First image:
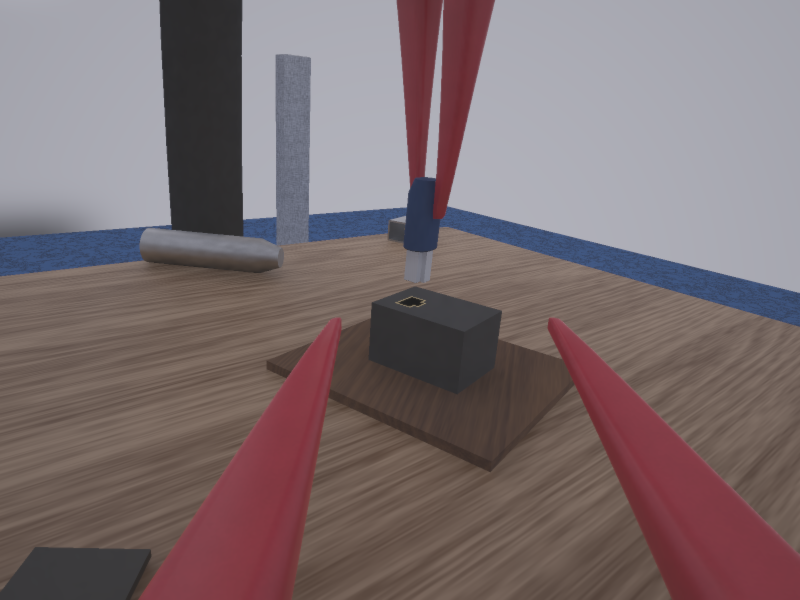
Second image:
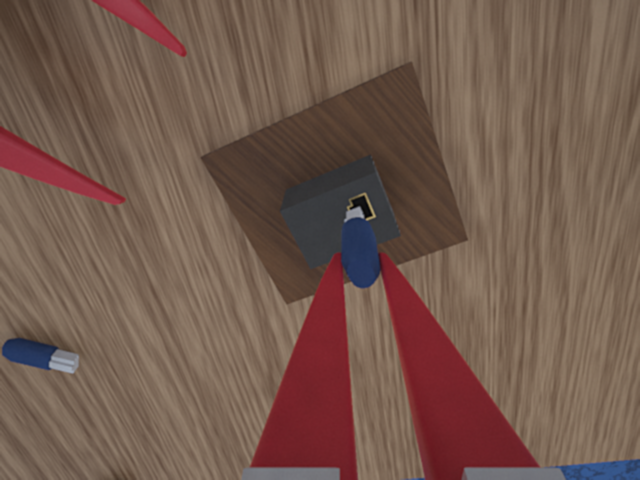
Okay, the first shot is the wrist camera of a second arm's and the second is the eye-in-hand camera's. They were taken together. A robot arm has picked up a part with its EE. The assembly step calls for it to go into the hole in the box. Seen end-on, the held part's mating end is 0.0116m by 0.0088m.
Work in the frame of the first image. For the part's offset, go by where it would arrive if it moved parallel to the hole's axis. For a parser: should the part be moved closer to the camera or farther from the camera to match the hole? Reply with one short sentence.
It should be moved farther from the camera.

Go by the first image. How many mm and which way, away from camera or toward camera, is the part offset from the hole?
1.9 mm toward the camera.

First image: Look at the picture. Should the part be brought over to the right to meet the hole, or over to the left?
left

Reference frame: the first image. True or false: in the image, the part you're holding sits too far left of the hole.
False

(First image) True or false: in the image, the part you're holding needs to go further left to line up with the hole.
True
